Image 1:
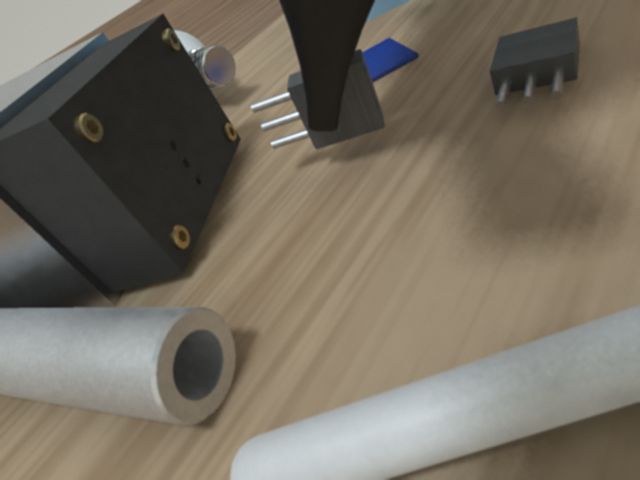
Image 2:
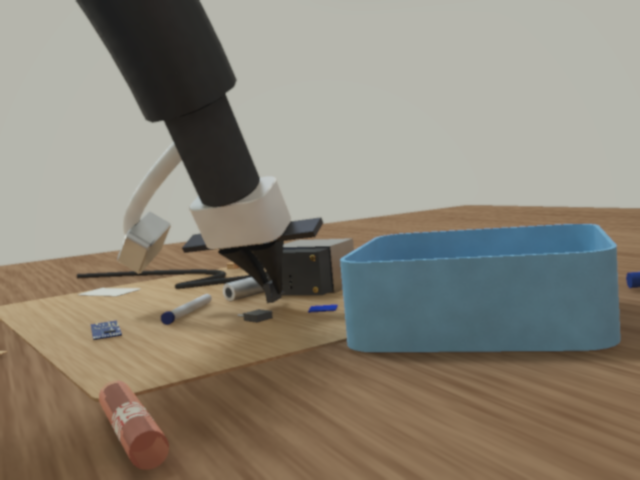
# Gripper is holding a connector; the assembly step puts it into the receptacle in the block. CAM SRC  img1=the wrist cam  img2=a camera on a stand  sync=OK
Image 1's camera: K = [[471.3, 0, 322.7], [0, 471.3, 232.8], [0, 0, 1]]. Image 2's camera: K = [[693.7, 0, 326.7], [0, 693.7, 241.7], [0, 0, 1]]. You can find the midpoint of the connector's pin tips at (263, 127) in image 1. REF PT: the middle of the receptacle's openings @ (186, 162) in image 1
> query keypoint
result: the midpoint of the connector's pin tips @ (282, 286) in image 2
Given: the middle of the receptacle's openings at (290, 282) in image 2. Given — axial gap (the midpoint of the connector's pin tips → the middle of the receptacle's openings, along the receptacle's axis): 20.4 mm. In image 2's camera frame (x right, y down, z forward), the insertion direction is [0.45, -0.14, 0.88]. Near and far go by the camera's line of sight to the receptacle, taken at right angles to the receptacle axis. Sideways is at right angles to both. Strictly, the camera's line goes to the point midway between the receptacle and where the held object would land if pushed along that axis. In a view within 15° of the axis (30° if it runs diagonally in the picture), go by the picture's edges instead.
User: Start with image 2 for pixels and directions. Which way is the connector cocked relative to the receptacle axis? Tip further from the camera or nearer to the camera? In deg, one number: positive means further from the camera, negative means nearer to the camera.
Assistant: +2.1
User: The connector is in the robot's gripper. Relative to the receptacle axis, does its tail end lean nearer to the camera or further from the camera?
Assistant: Nearer
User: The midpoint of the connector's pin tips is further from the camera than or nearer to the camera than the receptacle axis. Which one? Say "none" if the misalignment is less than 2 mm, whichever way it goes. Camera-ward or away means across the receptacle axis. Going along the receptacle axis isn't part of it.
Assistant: Nearer
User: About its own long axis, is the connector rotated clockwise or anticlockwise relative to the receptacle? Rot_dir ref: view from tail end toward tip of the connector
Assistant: Anticlockwise
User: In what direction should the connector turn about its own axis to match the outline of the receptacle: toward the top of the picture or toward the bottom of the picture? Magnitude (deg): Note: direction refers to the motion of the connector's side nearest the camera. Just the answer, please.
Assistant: 4.1° down
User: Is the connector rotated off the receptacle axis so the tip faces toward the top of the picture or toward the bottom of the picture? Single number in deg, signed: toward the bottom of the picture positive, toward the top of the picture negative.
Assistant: -3.6
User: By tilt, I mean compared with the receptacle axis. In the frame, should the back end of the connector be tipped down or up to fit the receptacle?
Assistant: up
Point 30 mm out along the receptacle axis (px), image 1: (299, 121)
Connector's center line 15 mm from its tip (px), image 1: (324, 106)
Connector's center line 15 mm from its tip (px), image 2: (274, 290)
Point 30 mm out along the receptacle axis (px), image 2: (273, 288)
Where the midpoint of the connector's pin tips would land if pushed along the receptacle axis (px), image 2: (293, 281)
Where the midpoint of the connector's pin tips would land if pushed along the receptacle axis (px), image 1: (190, 154)
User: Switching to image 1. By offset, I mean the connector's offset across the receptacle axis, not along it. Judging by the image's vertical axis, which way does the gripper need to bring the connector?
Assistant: Down
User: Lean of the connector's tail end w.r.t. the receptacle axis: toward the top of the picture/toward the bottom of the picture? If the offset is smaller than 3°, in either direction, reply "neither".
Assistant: neither
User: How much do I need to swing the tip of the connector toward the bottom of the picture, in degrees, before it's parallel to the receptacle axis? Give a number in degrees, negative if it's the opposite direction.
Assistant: +1.3
